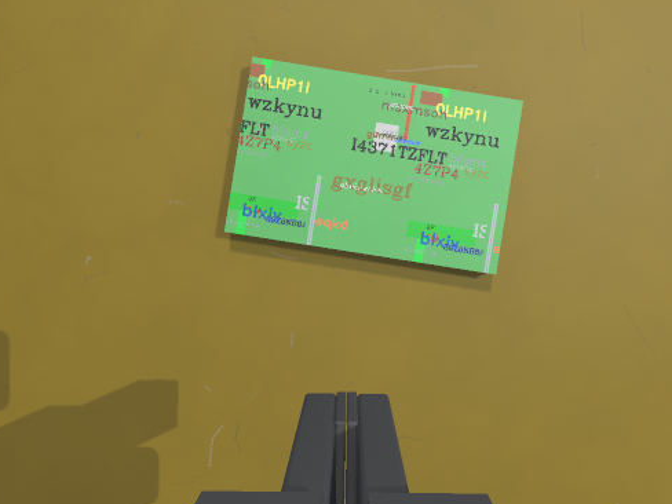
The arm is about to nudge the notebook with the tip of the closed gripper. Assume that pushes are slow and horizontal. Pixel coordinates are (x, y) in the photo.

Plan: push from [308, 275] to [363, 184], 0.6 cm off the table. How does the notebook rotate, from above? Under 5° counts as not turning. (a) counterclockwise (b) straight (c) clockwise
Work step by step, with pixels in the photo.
In the photo, it goes mostly up.
The center of mass is at [373, 167].
The push's line passes through the center of mass.
Pushing up, through the center of mass, slides it with almost no turn.
Answer: b
